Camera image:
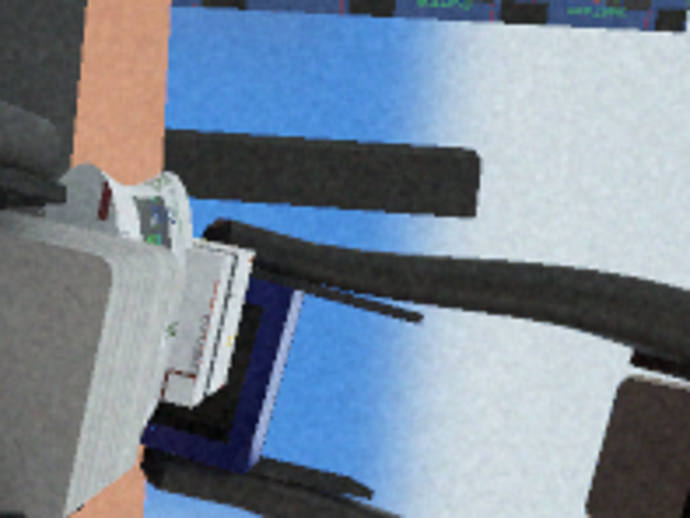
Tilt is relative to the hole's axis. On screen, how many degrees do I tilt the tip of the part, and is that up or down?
5°, down
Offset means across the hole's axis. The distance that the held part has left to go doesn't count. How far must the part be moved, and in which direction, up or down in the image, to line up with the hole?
8.7 mm down
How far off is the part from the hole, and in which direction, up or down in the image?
8.7 mm up
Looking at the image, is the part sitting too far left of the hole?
No
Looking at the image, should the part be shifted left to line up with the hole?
Yes
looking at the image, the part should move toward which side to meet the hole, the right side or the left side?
the left side
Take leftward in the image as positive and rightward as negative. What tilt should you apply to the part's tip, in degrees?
4°
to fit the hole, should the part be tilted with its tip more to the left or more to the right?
left
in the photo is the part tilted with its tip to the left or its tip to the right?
right
